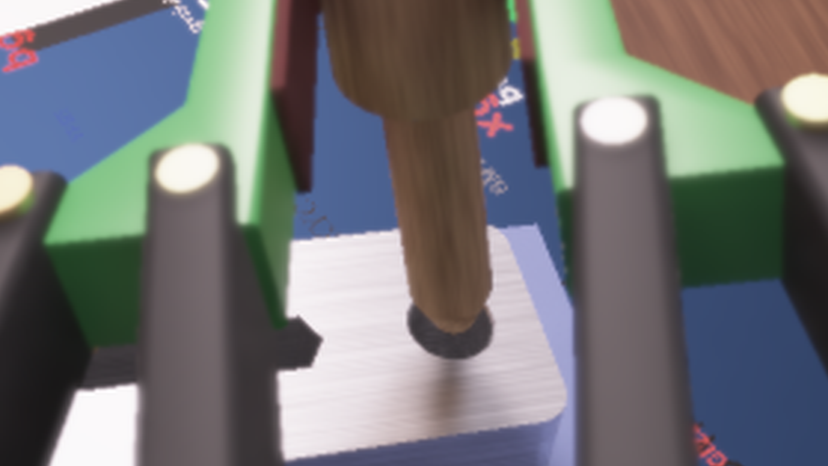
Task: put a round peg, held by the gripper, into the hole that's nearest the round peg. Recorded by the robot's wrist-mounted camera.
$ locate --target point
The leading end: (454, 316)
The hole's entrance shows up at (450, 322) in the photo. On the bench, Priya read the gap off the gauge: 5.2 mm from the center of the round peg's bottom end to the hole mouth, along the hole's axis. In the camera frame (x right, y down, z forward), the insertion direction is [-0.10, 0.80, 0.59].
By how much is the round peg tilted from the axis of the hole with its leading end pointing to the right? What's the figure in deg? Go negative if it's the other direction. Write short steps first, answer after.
Leading end at (454, 316)
50 mm back along its center line: (416, 19)
If it were straight, that would be at (515, 17)
The difference has a component of 96.3 px to the left
At about 9.32 px/mm, that's 96.3 / 9.32 = 10.3 mm
Its rear end leans asin(10.3 / 50) = 12° that way, so its leading end points to the right
=> +12

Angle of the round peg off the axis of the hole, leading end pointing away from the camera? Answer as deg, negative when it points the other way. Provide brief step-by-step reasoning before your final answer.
If it were straight, the round peg would be seen about 40° from end-on
It's seen about 38° from end-on
Its rear end leans 40 - 38 = 2° nearer to the camera, so its leading end points further from the camera
=> +2

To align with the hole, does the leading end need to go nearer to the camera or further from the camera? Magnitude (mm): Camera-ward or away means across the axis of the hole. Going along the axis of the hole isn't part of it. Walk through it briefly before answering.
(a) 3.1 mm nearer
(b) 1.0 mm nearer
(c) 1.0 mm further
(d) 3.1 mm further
Leading end at (454, 316), hole at (450, 322)
Gap along the axis ≈ 5.2 mm
Pushed straight in, it lands at (449, 342)
Its miss has a component of 19.3 px nearer to the camera
Scale that way ≈ 6.13 px/mm
Offset = 19.3 / 6.13 = 3.1 mm
=> d

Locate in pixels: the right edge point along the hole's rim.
(492, 332)

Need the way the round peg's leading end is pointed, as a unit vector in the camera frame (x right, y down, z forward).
[0.12, 0.80, 0.59]

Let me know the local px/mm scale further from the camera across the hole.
6.1

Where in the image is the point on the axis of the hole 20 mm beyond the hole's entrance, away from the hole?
(472, 219)

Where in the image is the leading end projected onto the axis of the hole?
(456, 297)
